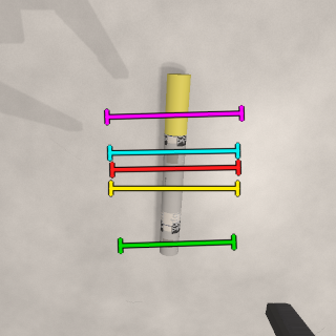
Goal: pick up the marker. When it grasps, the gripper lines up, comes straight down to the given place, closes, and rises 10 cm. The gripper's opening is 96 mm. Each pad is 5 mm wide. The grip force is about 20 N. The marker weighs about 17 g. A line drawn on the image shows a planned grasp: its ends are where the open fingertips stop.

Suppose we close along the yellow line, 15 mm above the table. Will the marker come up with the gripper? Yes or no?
No
